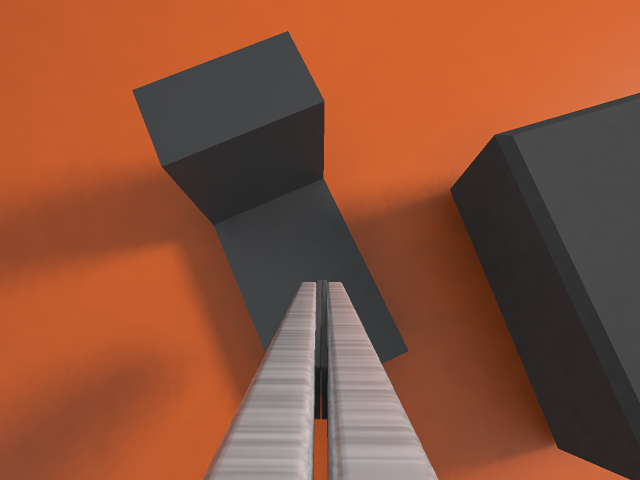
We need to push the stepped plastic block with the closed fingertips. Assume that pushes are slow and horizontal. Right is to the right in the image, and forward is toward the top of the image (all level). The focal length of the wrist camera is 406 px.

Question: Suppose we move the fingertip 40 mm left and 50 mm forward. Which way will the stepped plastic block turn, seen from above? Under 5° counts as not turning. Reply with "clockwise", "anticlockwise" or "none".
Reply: clockwise
